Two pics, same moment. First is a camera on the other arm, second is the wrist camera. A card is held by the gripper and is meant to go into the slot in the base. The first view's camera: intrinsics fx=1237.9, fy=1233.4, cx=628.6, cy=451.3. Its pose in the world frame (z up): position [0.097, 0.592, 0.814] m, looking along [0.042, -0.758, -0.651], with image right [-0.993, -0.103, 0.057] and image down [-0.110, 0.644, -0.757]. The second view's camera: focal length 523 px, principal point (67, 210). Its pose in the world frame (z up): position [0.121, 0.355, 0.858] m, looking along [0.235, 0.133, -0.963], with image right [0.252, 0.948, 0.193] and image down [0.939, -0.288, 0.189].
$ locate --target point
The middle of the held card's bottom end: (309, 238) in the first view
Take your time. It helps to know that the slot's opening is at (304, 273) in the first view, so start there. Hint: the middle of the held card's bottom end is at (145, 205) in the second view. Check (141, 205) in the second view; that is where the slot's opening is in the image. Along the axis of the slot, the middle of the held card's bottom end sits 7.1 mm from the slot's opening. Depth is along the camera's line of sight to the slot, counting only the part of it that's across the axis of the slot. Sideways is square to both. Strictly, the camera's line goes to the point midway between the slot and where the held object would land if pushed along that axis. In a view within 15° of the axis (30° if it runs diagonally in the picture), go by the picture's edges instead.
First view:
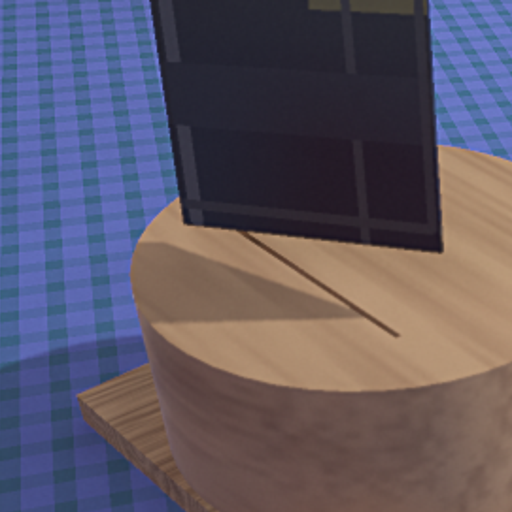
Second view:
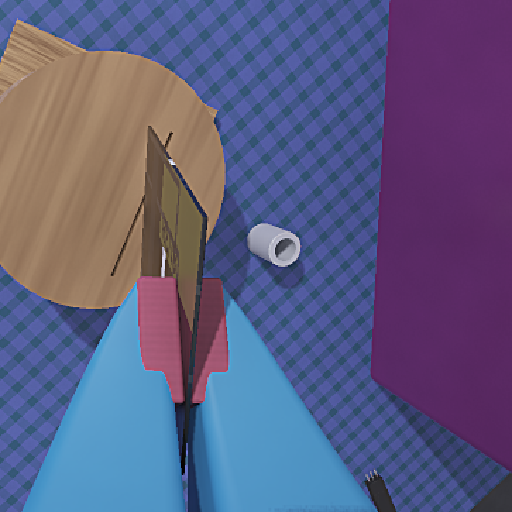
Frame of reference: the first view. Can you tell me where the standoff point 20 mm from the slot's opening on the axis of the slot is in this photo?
(290, 176)
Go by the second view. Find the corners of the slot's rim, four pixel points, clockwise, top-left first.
(169, 134), (172, 135), (114, 274), (111, 273)
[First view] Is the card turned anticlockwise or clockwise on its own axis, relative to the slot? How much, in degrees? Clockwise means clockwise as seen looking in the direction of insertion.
Anticlockwise, 22.7°
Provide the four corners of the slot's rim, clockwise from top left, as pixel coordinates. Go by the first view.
(220, 220), (225, 218), (397, 332), (391, 335)
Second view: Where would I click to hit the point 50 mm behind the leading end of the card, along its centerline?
(165, 271)
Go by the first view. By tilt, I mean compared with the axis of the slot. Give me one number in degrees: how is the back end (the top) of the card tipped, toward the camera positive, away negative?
-15.6°
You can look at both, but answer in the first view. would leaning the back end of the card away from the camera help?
no
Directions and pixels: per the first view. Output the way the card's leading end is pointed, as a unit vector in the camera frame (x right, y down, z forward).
[-0.01, 0.90, 0.43]
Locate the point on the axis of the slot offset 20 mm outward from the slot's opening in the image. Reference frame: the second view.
(162, 217)
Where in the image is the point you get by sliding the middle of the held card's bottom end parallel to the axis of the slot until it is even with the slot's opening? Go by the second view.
(138, 202)
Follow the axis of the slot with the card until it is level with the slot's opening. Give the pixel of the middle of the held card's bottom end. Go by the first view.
(313, 272)
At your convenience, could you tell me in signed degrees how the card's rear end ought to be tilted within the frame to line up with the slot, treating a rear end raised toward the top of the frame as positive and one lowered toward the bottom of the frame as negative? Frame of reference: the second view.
+13.5°
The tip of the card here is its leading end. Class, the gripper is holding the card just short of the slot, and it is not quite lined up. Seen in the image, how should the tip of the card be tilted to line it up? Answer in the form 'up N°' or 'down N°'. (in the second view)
down 13.5°
